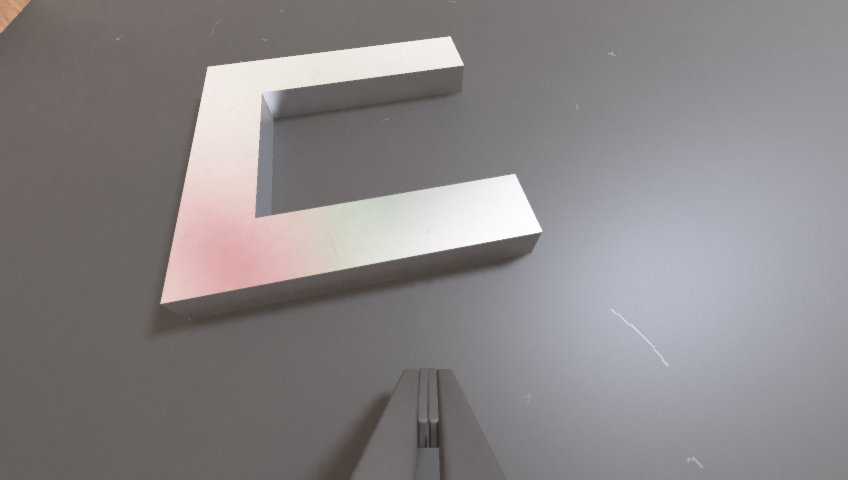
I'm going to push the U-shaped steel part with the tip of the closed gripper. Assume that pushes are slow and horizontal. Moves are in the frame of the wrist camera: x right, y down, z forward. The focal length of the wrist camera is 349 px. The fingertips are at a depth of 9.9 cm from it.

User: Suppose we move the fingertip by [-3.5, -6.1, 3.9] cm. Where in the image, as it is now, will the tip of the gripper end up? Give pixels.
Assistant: [338, 183]

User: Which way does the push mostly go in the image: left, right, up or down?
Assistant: up

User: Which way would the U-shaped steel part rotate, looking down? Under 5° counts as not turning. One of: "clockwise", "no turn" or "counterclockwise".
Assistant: no turn
